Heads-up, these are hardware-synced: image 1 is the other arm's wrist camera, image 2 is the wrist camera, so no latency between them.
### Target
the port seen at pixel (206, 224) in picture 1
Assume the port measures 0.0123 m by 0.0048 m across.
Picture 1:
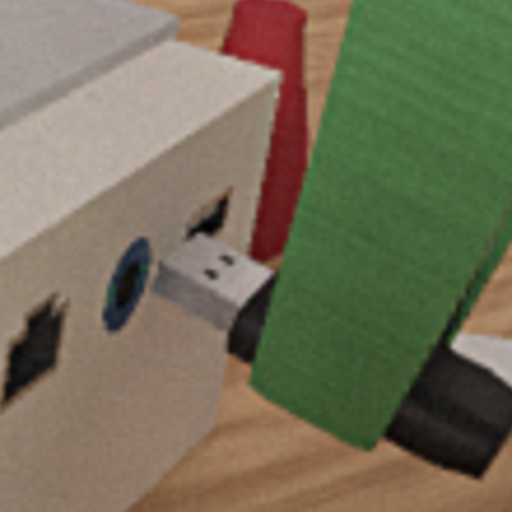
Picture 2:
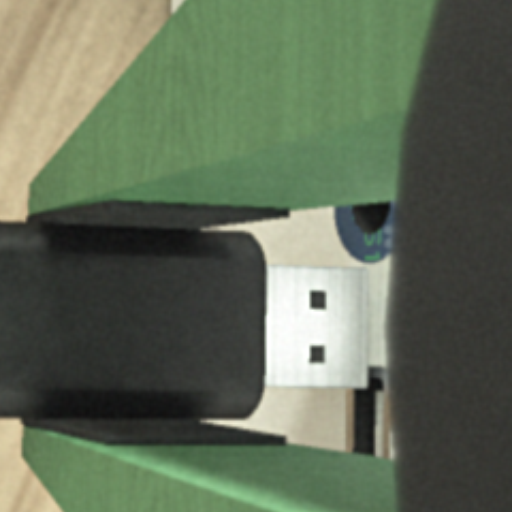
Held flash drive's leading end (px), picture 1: [174, 260]
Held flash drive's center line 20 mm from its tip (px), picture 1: [312, 335]
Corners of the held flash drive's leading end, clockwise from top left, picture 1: [159, 261], [199, 230], [187, 259], [148, 291]
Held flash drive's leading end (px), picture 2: [358, 328]
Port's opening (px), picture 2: [368, 439]
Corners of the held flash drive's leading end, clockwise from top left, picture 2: [349, 269], [370, 268], [368, 388], [347, 386]
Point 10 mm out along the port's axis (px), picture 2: [286, 439]
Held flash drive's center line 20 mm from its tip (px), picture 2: [173, 323]
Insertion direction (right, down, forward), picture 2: [0.88, 0.06, 0.47]
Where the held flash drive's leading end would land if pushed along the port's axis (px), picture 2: [363, 328]
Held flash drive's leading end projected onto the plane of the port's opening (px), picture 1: [170, 259]

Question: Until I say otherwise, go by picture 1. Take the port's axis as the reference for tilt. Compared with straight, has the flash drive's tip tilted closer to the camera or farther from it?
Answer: Closer to the camera.

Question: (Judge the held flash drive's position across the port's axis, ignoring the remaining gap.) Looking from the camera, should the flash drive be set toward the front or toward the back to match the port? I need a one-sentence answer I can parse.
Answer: It should be set toward the back.

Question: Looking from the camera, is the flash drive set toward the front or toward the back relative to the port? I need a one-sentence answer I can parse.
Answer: It is set toward the front.

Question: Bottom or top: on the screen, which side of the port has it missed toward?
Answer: bottom

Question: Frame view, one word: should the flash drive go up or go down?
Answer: up

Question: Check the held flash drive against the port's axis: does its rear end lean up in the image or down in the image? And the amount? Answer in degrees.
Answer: 10° down
